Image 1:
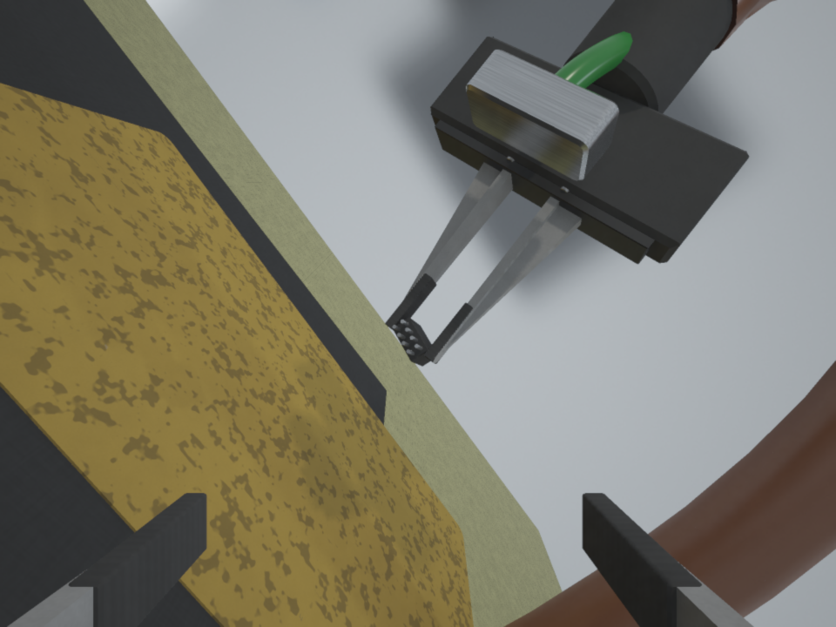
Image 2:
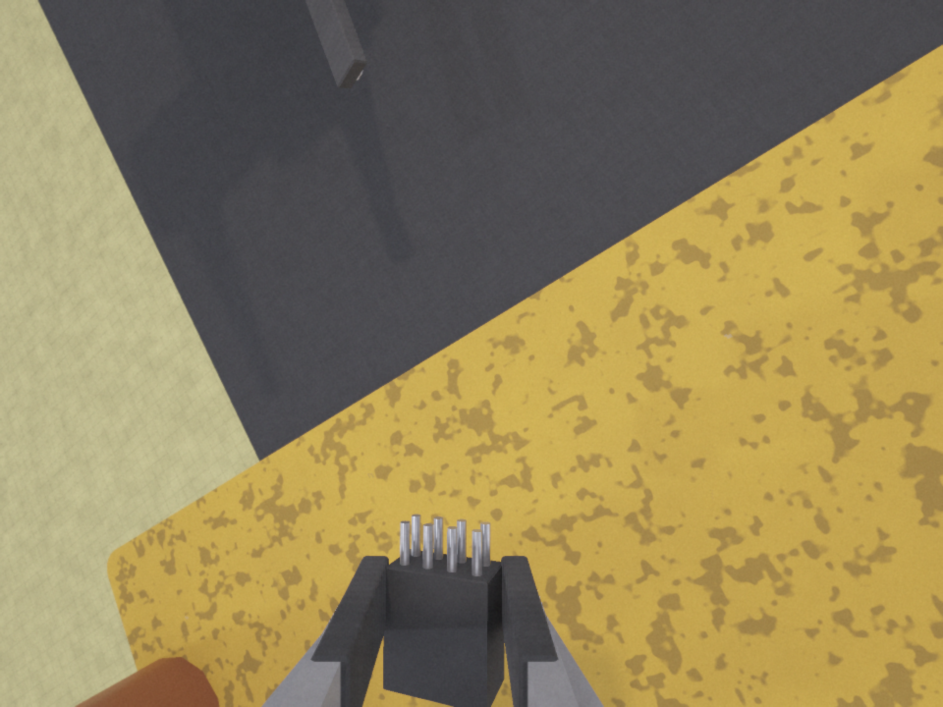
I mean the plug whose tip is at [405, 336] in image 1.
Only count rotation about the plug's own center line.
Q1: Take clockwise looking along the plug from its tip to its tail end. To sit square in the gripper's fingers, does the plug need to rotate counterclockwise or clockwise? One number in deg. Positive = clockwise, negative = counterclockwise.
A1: -20

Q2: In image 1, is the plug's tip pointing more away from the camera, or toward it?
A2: Toward
